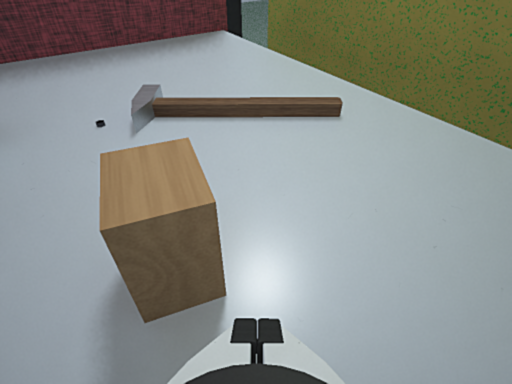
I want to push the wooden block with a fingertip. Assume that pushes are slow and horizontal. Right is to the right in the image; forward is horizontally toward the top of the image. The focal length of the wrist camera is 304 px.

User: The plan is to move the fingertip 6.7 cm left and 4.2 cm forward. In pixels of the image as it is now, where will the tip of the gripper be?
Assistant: (140, 264)

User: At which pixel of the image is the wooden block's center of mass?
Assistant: (167, 228)

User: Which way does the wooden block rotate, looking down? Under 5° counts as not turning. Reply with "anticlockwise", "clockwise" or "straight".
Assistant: clockwise
